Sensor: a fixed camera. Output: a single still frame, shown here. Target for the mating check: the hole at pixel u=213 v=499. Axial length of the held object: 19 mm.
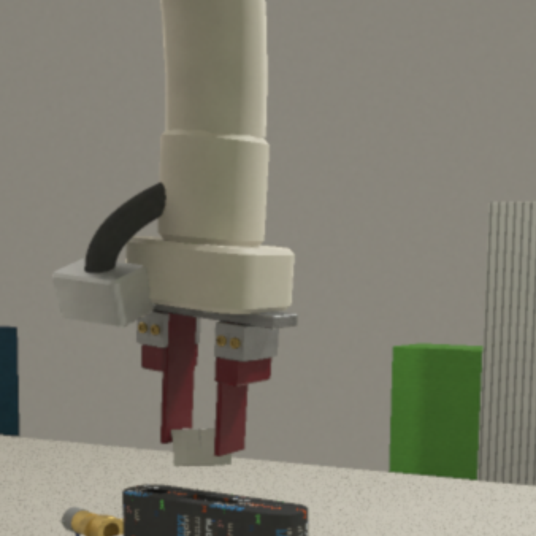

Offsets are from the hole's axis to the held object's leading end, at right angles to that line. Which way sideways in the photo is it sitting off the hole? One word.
left

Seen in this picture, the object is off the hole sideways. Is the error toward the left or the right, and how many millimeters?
Toward the left, 5.3 mm

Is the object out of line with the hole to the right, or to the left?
left

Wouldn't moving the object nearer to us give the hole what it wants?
Yes

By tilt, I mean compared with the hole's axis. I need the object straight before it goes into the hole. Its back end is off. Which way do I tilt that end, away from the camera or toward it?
Toward the camera.

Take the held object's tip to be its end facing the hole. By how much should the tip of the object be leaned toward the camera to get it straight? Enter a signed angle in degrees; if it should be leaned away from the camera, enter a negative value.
-7°

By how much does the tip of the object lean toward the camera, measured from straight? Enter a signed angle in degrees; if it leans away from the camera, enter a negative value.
7°

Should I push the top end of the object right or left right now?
Right
